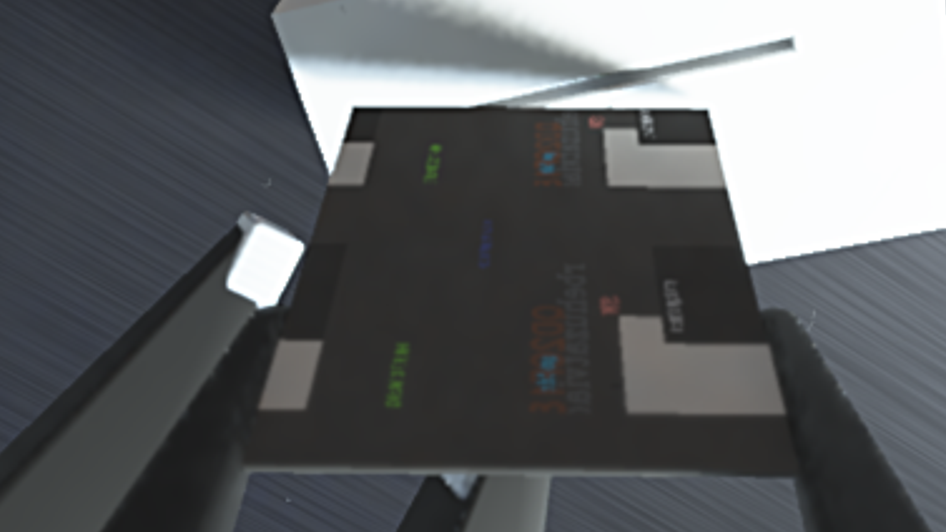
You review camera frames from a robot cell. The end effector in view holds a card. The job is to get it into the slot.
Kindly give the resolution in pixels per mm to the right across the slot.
6.6
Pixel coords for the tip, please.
(530, 108)
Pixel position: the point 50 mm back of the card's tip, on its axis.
(525, 279)
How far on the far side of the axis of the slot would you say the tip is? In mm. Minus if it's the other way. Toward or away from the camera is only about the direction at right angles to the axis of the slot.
3.7
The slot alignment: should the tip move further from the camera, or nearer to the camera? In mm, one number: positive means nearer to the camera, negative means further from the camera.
3.7
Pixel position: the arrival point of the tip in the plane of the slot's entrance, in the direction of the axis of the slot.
(532, 96)
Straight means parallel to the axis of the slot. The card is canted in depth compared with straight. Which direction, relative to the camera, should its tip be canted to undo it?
Toward the camera
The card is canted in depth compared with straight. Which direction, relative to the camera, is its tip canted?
Away from the camera
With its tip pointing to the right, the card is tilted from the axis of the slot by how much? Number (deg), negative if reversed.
-3
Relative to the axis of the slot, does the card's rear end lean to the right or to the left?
right
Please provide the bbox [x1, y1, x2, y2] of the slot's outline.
[439, 37, 791, 124]
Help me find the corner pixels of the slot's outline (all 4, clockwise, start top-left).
(439, 112), (788, 37), (791, 50), (443, 124)
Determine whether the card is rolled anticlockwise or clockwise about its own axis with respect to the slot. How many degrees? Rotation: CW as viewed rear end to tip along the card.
clockwise, 15°
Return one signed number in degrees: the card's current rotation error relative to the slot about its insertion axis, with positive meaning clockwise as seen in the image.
15
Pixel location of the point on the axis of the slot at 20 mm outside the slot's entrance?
(609, 141)
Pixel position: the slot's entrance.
(611, 82)
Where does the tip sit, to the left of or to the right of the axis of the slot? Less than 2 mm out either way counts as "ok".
left
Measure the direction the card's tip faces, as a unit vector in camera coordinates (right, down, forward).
[0.02, -0.47, 0.88]
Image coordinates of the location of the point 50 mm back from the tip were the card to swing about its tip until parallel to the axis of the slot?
(502, 287)
